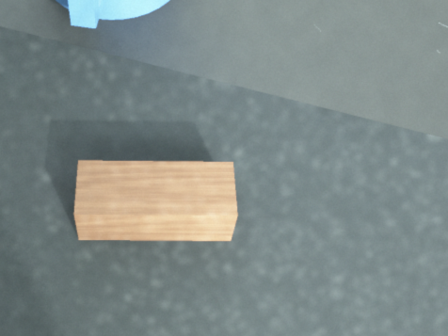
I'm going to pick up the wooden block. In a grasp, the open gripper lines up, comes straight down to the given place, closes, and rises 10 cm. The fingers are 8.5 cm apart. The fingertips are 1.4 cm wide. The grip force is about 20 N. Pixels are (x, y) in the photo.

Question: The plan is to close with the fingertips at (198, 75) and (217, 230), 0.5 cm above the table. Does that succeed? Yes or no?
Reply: No
